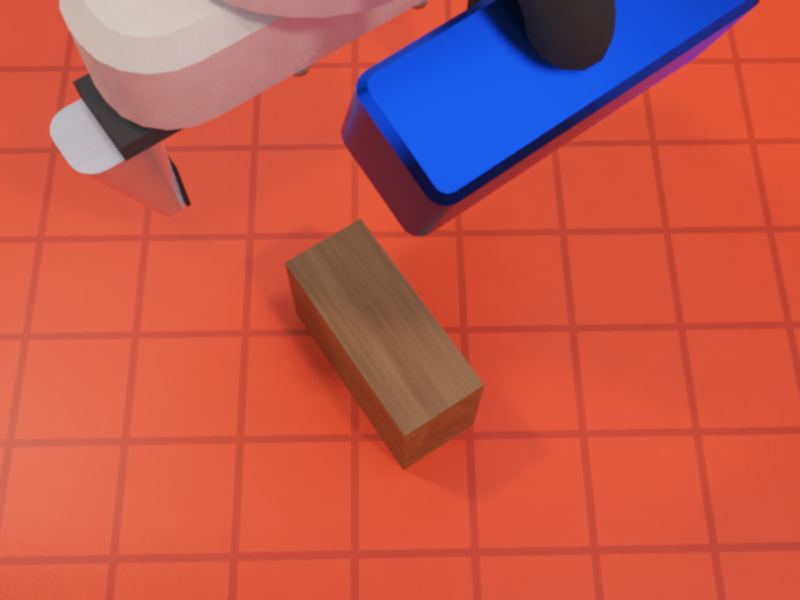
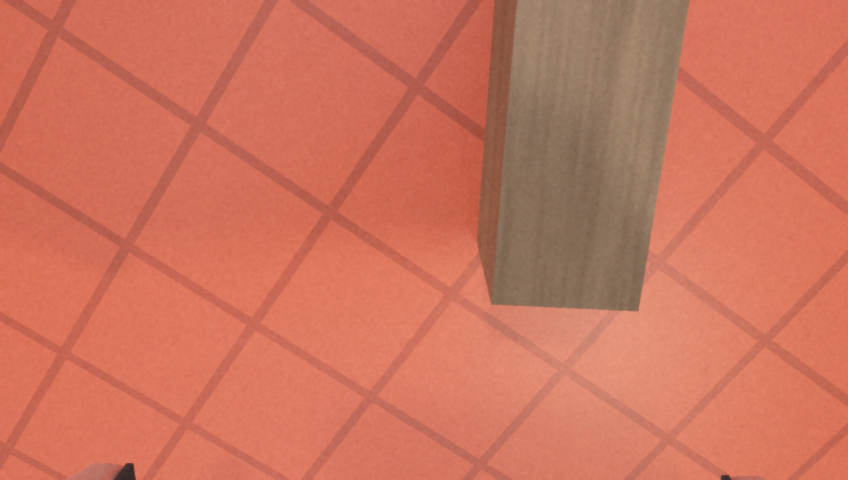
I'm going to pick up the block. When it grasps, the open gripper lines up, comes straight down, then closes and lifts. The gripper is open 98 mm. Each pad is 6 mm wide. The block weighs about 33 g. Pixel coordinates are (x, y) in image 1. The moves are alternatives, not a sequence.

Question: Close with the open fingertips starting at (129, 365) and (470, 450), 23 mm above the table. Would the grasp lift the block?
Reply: No

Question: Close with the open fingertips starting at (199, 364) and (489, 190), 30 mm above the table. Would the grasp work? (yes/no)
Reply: yes

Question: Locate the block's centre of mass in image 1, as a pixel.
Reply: (382, 346)

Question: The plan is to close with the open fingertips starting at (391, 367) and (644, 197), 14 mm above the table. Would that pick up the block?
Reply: No.

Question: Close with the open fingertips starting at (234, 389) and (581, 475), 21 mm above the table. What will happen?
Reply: It slips out as the fingers close.

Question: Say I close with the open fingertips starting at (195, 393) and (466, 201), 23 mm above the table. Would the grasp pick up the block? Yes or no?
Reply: Yes

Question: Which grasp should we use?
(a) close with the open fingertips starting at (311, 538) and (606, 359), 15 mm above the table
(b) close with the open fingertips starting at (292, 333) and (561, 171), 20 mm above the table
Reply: (b)

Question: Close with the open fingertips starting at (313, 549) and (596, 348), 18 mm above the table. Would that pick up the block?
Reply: No.

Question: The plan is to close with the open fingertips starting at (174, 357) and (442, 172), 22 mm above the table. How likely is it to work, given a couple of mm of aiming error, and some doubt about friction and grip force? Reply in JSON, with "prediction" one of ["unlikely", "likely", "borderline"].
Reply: {"prediction": "borderline"}
